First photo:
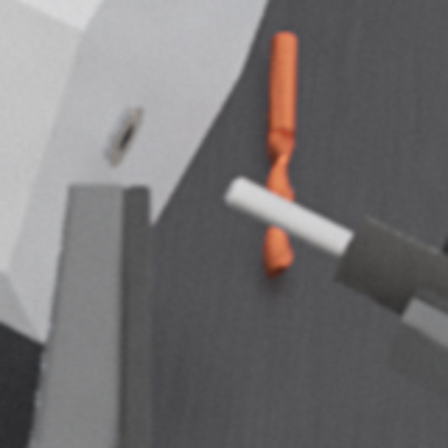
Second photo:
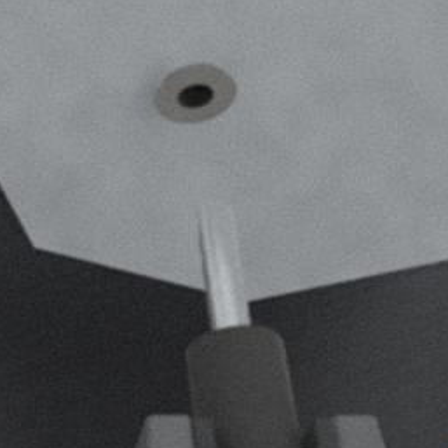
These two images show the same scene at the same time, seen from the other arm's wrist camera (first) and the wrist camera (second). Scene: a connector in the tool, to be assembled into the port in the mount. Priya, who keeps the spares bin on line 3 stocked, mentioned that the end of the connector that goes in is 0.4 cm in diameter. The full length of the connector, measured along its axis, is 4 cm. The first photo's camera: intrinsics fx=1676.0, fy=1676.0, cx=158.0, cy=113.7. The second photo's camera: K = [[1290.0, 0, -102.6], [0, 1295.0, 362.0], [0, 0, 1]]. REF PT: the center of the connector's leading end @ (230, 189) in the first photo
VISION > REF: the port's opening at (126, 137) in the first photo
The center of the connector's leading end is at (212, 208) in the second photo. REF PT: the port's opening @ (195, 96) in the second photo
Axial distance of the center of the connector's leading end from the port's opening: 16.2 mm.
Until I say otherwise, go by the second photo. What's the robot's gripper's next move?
It's lined up and straight, so slide it straight in.
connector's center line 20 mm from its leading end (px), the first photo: (364, 256)
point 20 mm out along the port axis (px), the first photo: (255, 201)
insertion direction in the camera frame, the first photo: [-0.87, -0.43, 0.24]
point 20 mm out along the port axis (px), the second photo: (217, 236)
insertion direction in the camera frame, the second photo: [0.00, -0.86, 0.51]
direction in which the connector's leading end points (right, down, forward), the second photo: [0.00, -0.86, 0.51]
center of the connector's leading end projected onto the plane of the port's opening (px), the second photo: (195, 96)
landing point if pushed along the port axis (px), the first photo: (126, 137)
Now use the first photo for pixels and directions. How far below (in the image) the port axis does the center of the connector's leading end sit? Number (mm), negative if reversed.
0
